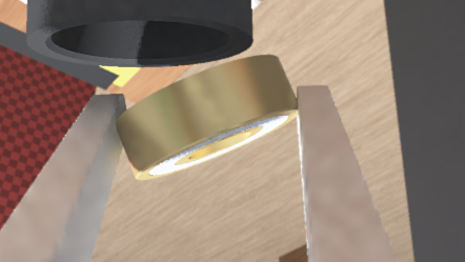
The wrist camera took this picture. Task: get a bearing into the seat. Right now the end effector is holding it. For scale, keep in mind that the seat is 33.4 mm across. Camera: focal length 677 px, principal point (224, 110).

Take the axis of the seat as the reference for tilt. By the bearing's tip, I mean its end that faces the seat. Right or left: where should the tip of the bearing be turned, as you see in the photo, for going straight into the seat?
right
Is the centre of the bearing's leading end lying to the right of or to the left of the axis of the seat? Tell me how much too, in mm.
right, 10.3 mm
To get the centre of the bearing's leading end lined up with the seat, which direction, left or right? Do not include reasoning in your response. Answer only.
left
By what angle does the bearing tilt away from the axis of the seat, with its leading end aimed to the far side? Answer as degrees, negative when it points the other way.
4
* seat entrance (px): (142, 45)
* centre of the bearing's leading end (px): (198, 93)
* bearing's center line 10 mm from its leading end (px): (218, 142)
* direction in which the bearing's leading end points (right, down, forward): [-0.38, -0.91, 0.16]
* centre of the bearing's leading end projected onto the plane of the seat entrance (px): (197, 44)
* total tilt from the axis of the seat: 21°
